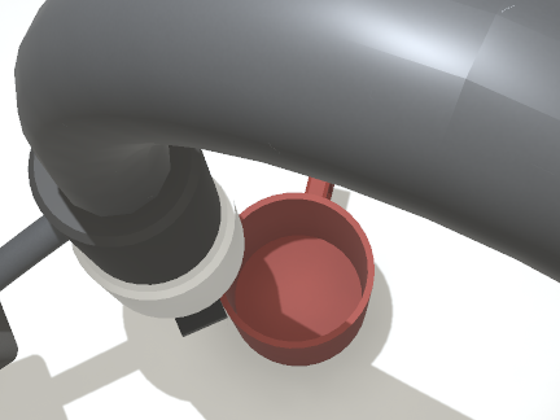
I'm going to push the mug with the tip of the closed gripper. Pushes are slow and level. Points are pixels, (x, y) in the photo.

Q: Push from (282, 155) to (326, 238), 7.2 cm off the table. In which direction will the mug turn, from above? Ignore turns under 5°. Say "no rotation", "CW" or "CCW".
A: CW
